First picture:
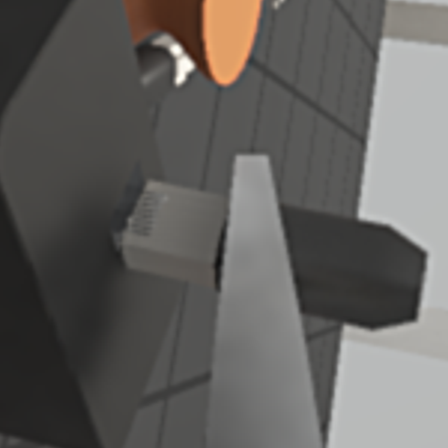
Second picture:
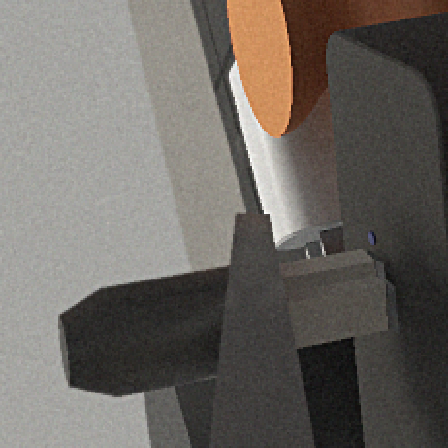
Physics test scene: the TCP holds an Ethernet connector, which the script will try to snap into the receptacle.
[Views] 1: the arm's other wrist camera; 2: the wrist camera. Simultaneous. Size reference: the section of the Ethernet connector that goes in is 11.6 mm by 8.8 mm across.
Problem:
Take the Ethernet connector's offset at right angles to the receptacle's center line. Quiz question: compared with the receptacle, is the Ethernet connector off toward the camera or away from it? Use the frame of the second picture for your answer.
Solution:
Toward it
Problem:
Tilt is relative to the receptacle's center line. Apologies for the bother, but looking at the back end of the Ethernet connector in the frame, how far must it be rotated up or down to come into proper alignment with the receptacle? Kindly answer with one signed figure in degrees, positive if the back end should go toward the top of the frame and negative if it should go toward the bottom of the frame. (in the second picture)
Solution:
-3°
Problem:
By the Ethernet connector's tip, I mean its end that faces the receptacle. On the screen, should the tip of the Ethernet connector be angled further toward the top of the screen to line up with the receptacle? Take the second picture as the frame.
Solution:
Yes
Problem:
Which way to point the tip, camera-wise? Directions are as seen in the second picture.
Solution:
Toward the camera.
